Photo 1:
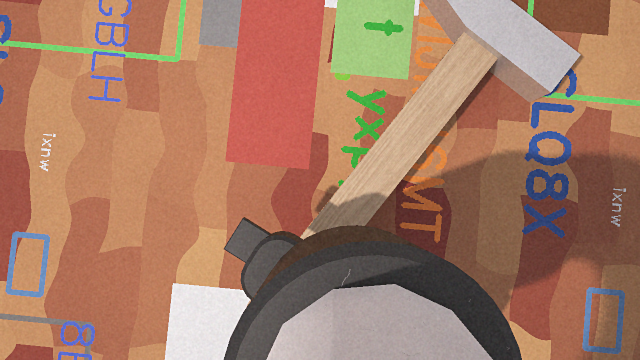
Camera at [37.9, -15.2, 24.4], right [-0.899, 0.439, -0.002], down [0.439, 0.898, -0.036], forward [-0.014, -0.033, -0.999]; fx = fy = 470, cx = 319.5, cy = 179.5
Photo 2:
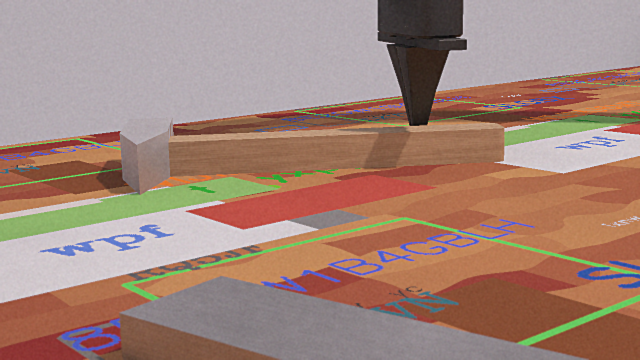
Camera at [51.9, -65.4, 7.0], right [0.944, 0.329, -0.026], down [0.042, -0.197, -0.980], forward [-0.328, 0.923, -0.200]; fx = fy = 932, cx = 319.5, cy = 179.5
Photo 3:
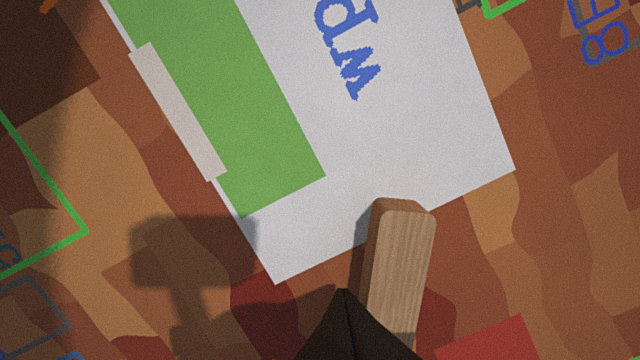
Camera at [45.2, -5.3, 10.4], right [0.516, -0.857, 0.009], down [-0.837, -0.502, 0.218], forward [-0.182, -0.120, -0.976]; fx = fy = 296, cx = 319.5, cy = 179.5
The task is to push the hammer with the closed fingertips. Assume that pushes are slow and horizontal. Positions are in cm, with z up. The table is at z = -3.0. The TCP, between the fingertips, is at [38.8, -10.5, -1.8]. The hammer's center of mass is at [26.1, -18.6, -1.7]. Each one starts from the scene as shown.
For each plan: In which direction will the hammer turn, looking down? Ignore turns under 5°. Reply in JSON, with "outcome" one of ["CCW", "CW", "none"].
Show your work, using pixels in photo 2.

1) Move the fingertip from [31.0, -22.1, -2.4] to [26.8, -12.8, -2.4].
Center of mass: [168, 150]
Path: [219, 177] to [222, 145]
Looking along the push, its line passes 3.0 cm right of the center of mass.
Pushing on the right turns it counterclockwise.
Answer: {"outcome": "CCW"}

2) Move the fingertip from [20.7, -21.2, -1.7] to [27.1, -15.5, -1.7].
Center of mass: [168, 150]
Path: [61, 153] to [207, 141]
Looking along the push, its line passes 1.7 cm left of the center of mass.
Pushing on the left turns it clockwise.
Answer: {"outcome": "CW"}
